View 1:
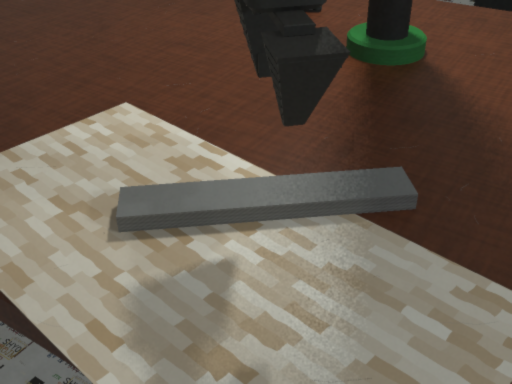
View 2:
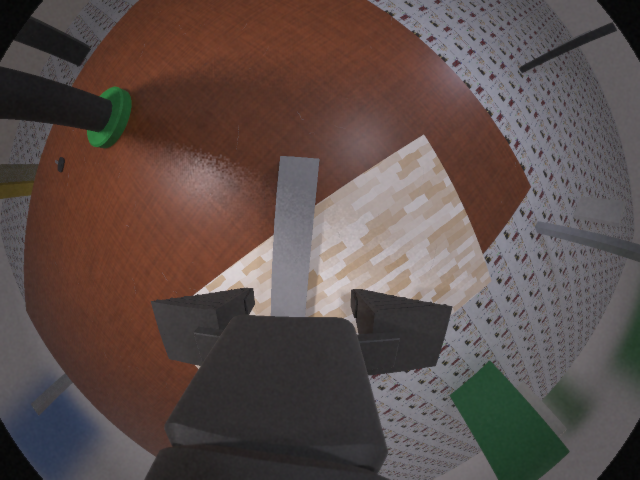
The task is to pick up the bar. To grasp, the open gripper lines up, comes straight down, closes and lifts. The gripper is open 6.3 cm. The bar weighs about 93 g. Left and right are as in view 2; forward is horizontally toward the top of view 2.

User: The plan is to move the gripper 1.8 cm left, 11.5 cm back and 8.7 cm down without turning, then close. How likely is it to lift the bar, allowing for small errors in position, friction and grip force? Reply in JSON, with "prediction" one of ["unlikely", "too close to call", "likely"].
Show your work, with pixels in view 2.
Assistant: Open fingertips: (268, 350) and (320, 351)
Their height above the table: 0.6 cm
Way in: clear.
The fingers overlap it by 0.7 cm from their tips.
They meet a corner or a slope.
That's too steep for friction to hold.
Answer: {"prediction": "unlikely"}
